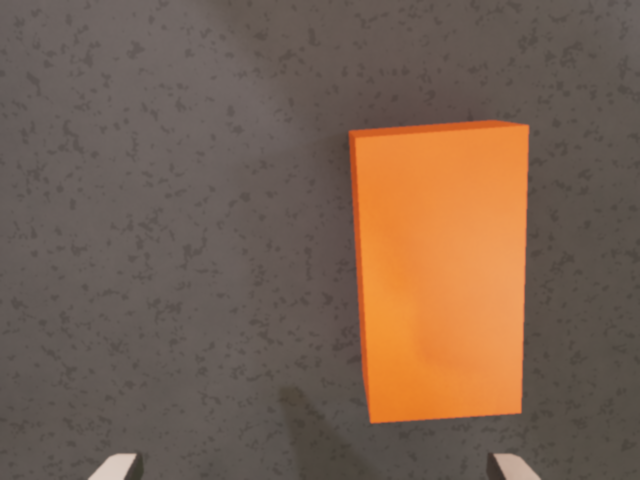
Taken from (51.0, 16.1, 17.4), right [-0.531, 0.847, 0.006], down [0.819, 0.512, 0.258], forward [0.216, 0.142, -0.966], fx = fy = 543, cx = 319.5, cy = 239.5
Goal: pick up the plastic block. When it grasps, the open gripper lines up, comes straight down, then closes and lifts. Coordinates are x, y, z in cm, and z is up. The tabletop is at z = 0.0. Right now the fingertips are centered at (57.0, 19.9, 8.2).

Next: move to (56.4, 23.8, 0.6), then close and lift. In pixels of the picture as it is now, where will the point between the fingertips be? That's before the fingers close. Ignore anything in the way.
(423, 356)

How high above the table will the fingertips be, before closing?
0.6 cm

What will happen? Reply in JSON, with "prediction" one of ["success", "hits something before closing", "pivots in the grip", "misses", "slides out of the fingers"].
{"prediction": "success"}
